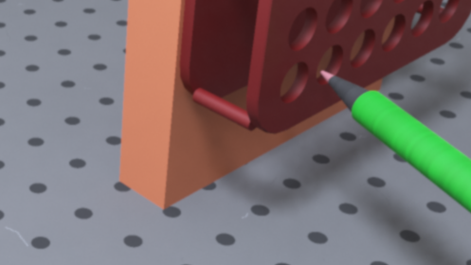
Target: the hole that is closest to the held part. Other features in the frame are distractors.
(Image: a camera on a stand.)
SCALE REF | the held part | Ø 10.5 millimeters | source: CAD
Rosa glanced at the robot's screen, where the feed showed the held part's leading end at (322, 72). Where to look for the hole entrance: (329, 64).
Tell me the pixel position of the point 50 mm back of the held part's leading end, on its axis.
(434, 158)

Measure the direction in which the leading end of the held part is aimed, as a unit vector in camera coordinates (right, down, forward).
[-0.31, -0.47, 0.83]

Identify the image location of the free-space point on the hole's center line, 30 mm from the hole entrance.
(419, 102)

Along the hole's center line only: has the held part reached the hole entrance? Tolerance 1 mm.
yes

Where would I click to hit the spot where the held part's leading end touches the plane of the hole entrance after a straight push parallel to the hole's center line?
(321, 71)

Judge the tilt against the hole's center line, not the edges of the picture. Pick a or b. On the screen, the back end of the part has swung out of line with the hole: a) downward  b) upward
a

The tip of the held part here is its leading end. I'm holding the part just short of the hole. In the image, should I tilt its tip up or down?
Down

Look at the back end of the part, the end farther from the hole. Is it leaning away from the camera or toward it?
Toward it

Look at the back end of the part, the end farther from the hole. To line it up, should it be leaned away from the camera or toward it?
Away

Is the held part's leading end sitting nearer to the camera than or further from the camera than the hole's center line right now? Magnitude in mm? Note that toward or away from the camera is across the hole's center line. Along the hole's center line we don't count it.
nearer, 3.2 mm

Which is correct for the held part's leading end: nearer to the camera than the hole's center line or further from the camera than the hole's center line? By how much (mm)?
nearer, 3.2 mm
